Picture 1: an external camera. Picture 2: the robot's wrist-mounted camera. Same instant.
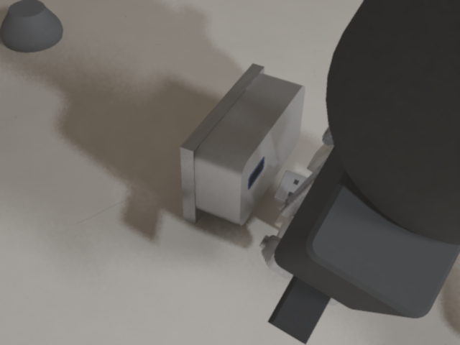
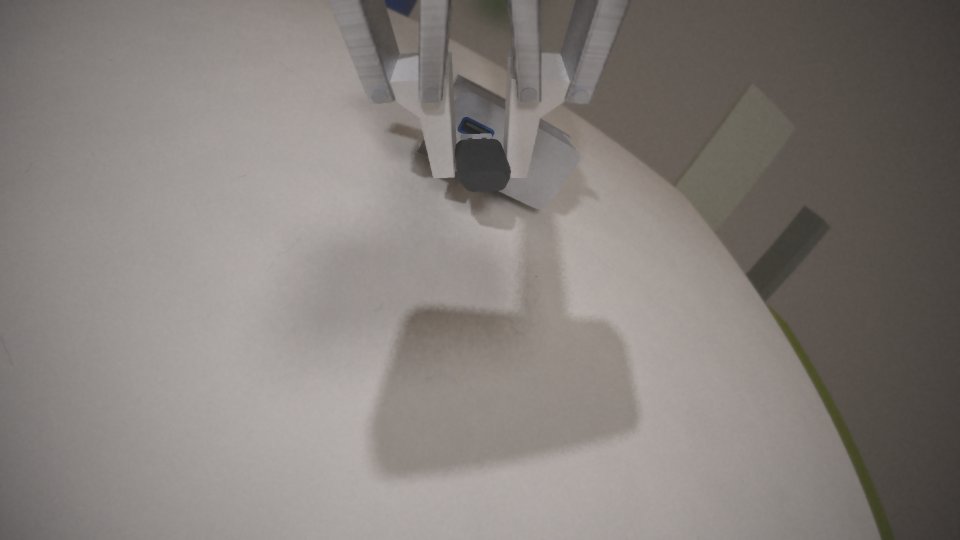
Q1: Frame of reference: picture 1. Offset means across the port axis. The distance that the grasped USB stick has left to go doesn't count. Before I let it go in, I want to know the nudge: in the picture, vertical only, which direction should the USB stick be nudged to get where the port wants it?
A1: Up
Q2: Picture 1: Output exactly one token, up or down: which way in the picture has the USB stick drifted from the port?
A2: down
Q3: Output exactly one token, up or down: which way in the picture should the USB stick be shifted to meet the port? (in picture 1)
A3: up
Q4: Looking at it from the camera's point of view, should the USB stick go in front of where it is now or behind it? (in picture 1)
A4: behind
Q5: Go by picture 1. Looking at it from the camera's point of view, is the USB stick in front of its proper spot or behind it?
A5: front
